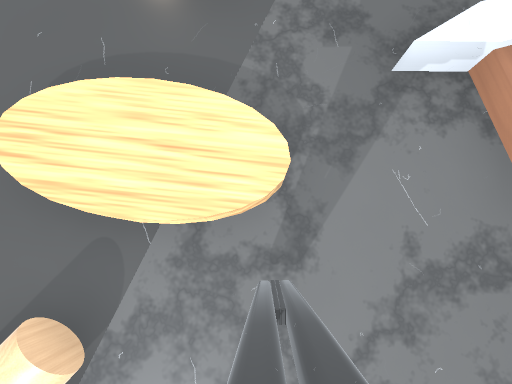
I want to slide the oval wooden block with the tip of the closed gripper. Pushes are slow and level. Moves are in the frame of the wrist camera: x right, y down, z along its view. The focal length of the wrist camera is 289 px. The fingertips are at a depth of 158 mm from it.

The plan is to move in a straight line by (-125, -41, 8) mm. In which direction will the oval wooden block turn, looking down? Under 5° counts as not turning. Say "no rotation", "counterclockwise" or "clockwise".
no rotation

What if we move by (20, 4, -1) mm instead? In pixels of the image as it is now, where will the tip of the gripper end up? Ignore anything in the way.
(311, 293)

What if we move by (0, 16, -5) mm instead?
(275, 320)
